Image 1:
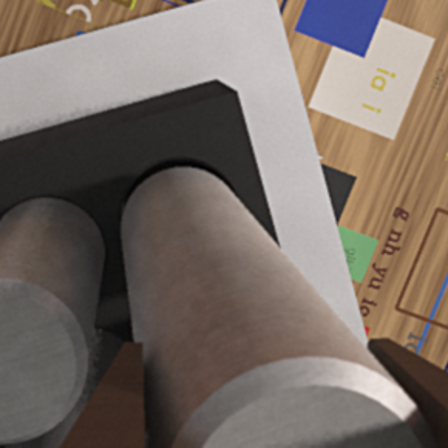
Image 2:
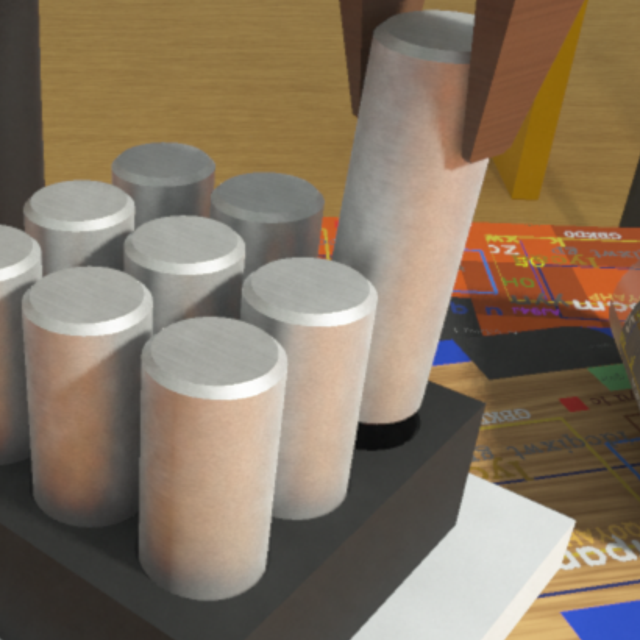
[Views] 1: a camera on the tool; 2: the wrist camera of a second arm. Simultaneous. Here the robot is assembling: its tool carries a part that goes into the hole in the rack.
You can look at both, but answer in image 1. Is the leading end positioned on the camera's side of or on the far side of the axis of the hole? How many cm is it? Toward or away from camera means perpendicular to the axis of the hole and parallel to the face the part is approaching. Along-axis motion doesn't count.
0.0 cm
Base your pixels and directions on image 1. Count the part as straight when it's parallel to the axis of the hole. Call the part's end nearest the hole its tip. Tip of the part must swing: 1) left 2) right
2
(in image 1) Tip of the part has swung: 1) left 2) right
1
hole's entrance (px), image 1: (179, 218)
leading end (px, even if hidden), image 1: (181, 225)
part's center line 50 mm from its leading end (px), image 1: (214, 301)
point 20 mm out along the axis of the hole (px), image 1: (184, 240)
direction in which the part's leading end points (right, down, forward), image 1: [-0.10, -0.06, 0.99]
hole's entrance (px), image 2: (359, 414)
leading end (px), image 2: (363, 393)
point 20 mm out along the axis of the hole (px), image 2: (369, 357)
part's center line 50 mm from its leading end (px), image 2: (398, 242)
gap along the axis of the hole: 0.8 cm
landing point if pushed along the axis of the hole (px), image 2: (360, 414)
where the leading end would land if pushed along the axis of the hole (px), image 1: (179, 217)
